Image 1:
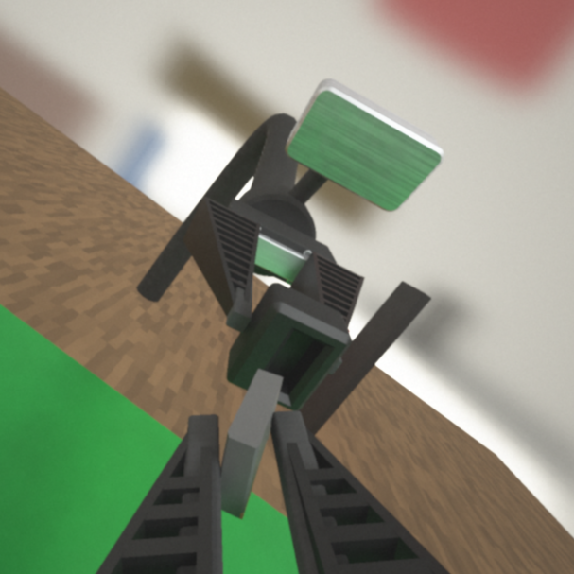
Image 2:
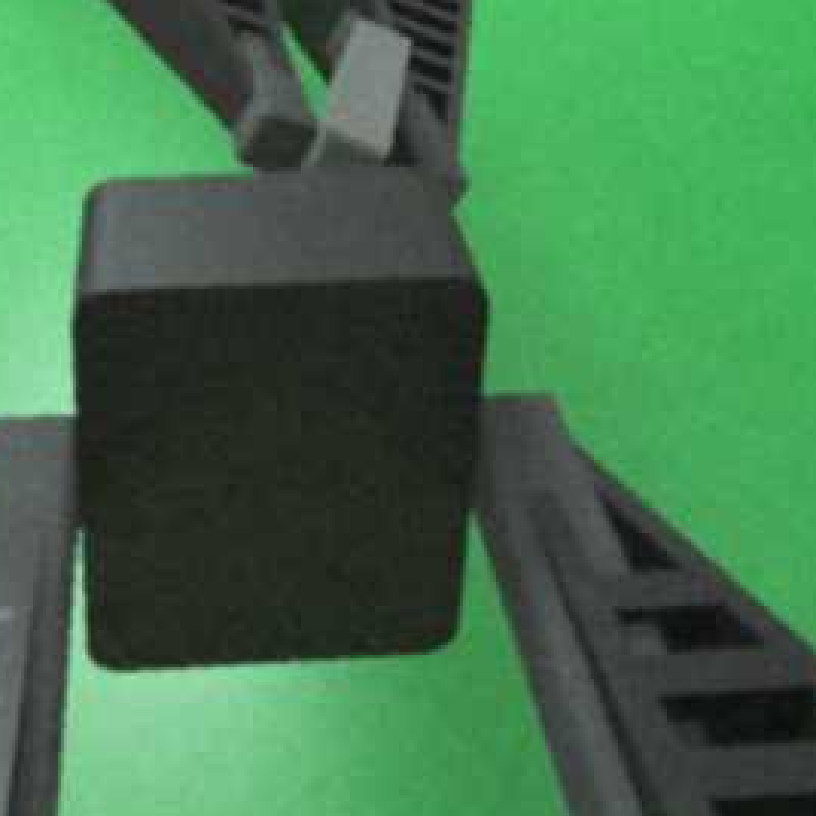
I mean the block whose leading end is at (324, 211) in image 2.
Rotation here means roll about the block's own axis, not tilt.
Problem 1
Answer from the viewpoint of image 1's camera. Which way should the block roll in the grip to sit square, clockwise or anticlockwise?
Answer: anticlockwise
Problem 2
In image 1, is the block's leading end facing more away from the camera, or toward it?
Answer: away
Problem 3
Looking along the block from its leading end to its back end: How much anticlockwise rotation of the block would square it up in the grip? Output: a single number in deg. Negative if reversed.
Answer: -10.3
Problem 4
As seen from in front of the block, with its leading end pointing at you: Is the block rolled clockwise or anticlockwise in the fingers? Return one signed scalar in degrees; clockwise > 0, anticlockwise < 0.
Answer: -10.3
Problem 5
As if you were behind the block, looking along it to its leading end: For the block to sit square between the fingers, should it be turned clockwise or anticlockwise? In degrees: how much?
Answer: anticlockwise, 10.3 degrees
